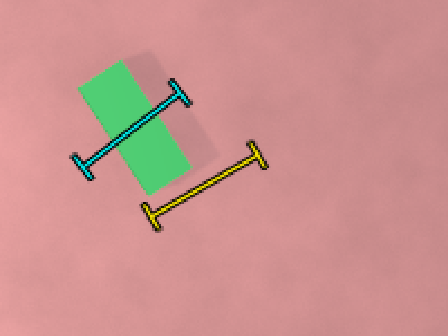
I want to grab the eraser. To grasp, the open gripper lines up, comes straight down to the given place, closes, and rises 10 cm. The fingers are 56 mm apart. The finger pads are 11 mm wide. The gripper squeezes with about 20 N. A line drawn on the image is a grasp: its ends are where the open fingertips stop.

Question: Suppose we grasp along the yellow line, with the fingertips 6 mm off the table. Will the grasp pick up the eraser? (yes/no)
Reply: no
